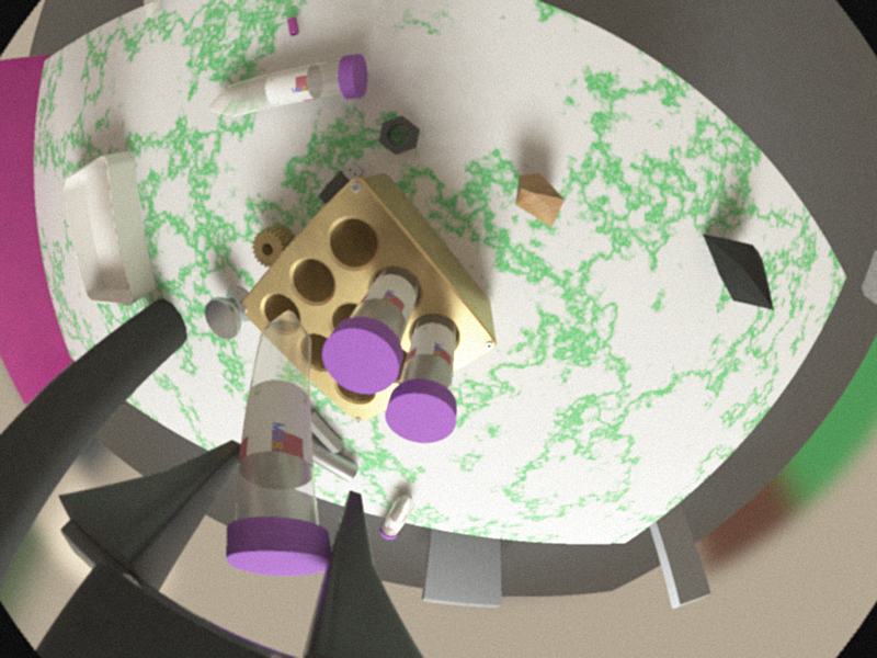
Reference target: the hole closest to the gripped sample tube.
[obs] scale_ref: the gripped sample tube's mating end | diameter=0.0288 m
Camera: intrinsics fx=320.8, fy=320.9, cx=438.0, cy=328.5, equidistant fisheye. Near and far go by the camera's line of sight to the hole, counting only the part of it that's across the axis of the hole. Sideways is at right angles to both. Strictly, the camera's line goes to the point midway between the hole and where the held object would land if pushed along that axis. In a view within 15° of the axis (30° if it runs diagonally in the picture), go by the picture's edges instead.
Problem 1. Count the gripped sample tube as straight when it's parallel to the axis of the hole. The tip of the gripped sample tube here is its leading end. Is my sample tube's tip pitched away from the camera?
Yes.
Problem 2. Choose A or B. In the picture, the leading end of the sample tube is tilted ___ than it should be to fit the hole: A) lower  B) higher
B
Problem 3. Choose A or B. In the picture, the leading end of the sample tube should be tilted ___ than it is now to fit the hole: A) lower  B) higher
A
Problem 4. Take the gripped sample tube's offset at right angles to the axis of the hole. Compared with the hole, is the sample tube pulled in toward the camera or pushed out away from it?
Pushed out
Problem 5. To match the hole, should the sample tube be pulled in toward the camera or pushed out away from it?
Pulled in
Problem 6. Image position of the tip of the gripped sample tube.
[288, 316]
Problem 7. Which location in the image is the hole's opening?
[311, 282]
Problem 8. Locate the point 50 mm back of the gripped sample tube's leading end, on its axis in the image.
[281, 373]
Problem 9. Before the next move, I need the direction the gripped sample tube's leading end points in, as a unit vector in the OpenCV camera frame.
[-0.29, -0.58, 0.76]
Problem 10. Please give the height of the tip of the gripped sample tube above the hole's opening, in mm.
32.9 mm
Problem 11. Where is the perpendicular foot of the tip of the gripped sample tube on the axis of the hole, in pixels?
[289, 303]
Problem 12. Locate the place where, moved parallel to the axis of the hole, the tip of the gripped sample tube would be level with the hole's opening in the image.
[311, 293]
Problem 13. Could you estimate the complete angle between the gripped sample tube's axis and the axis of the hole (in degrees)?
23°
